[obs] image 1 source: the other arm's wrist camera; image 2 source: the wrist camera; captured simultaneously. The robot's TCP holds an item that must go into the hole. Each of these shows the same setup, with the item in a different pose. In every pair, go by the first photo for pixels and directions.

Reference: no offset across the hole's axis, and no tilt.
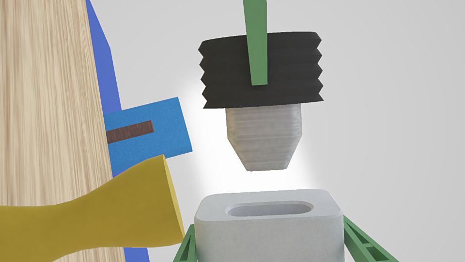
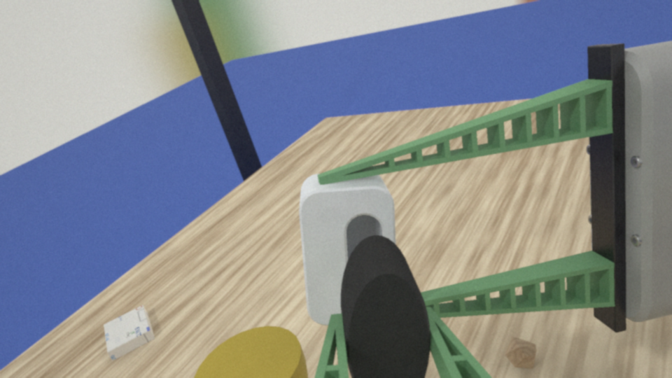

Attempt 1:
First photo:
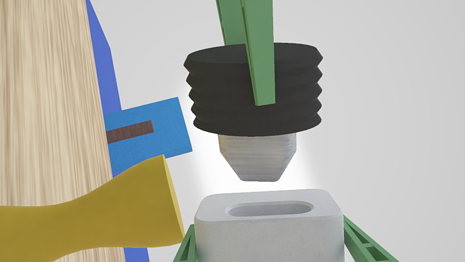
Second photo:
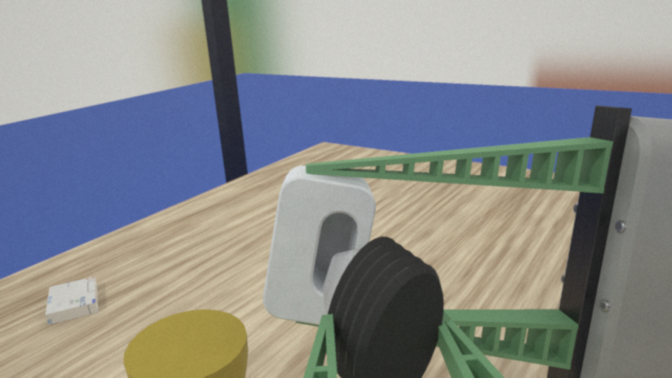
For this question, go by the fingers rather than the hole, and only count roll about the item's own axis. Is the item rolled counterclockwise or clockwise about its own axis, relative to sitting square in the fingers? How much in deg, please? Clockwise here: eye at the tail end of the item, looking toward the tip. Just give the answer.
Clockwise, 22°
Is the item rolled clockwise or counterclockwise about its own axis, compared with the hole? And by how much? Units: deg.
Clockwise, 8°
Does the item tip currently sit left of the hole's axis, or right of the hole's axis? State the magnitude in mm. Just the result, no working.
Left, 2.9 mm
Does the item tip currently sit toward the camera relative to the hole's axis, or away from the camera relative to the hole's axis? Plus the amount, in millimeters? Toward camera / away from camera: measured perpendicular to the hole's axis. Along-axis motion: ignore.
0.0 mm
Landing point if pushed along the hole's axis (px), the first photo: (261, 208)

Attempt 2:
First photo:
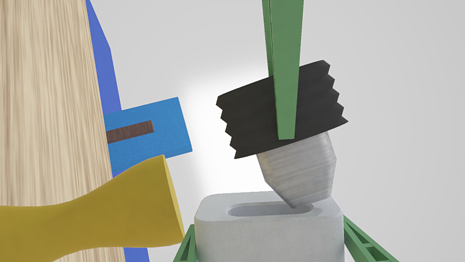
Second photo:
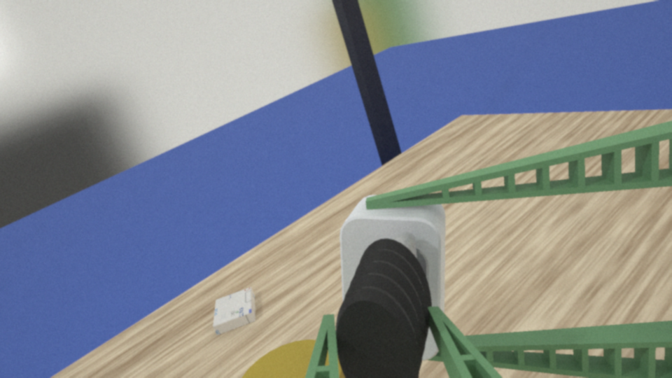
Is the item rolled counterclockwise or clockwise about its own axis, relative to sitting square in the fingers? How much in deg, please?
Counterclockwise, 5°
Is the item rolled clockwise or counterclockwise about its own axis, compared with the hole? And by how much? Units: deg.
Counterclockwise, 1°
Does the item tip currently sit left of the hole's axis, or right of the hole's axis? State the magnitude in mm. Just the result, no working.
Right, 16.2 mm
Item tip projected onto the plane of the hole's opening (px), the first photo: (311, 207)
